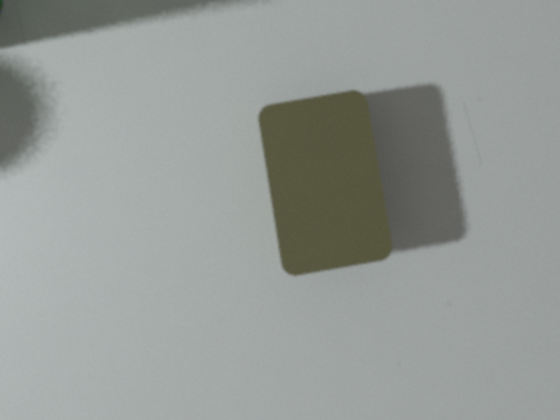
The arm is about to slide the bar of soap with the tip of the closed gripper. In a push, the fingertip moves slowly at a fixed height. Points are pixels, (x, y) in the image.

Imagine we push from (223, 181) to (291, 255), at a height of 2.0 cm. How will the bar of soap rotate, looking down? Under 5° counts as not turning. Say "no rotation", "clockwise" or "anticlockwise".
anticlockwise
